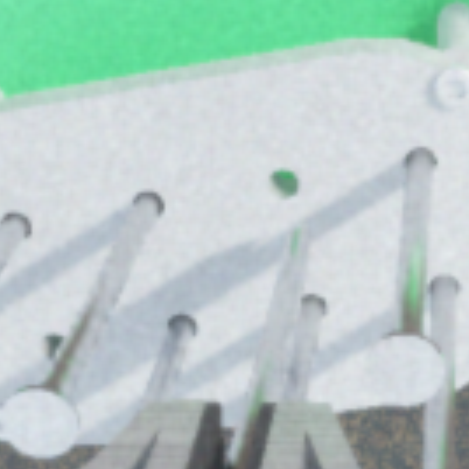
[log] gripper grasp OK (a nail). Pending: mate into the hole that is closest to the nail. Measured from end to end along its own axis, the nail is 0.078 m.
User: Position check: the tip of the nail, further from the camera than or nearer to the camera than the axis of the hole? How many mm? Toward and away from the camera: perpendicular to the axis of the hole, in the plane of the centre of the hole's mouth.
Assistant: 2.1 mm further
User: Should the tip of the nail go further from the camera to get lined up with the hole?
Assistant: No
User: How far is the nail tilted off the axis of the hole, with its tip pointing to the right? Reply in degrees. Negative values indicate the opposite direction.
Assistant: 0
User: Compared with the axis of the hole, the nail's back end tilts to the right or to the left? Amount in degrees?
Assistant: 0°
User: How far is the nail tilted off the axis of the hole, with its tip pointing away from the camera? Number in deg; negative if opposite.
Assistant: 0
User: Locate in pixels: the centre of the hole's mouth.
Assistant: (283, 184)
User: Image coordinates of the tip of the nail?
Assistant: (304, 226)
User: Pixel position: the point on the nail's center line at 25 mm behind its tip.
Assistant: (280, 323)
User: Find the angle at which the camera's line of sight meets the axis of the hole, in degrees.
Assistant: 22
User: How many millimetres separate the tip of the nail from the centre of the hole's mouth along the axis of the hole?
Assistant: 5.2 mm
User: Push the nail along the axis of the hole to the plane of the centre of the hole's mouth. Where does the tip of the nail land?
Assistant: (308, 208)
